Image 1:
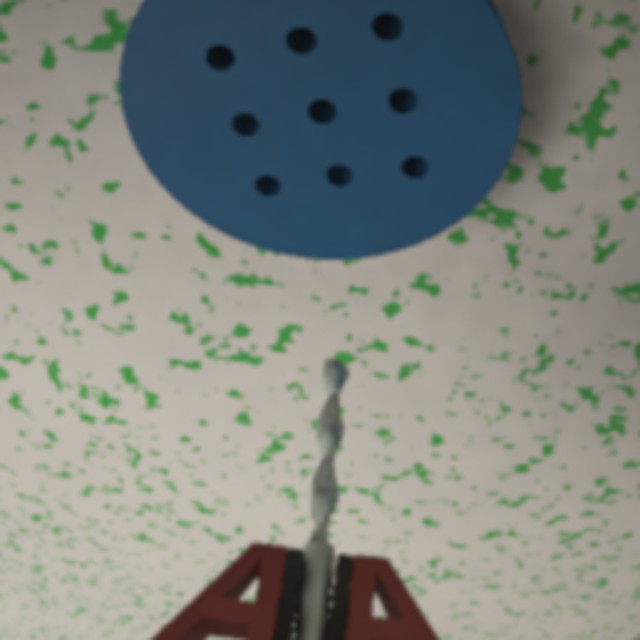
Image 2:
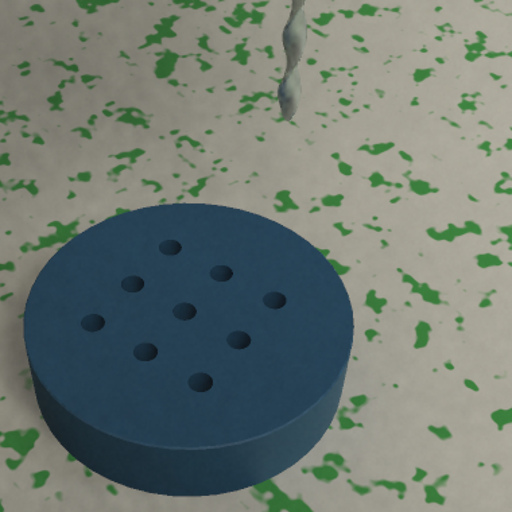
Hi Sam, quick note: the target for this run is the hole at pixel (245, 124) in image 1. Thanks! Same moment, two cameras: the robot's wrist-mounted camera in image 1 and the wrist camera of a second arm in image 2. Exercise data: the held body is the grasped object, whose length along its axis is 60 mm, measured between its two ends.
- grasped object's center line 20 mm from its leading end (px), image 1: (327, 467)
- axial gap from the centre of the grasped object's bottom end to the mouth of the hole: 0.0292 m
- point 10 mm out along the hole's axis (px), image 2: (241, 305)
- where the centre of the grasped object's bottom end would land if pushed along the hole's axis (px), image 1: (349, 251)
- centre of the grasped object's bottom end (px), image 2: (286, 114)
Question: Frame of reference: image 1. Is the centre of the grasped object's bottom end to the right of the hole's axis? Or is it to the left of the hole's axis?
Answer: right
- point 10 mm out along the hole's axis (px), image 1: (234, 154)
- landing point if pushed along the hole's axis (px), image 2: (275, 229)
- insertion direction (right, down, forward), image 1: [0.14, -0.85, 0.50]
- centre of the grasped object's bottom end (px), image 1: (336, 363)
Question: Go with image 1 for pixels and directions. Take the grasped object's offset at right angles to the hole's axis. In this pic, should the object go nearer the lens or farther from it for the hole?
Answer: Nearer
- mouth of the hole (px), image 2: (238, 340)
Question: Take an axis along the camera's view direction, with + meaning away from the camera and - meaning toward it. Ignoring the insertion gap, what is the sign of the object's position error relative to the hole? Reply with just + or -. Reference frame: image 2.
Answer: +
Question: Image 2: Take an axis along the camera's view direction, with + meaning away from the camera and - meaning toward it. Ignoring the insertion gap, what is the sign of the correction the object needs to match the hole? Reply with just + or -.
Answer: -
